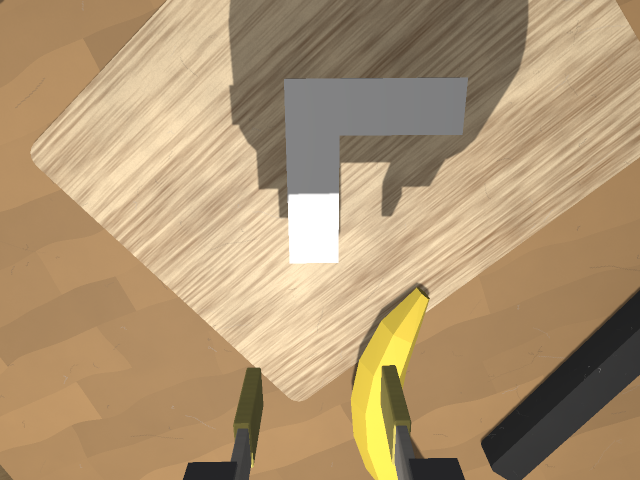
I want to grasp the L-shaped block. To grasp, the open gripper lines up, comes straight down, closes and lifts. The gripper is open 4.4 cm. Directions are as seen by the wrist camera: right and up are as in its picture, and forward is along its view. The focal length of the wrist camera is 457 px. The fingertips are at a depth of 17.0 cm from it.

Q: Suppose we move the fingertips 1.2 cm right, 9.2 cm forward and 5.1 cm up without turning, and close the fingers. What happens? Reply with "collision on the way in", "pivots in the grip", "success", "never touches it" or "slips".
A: collision on the way in

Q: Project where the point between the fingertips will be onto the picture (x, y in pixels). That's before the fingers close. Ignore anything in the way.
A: (341, 244)
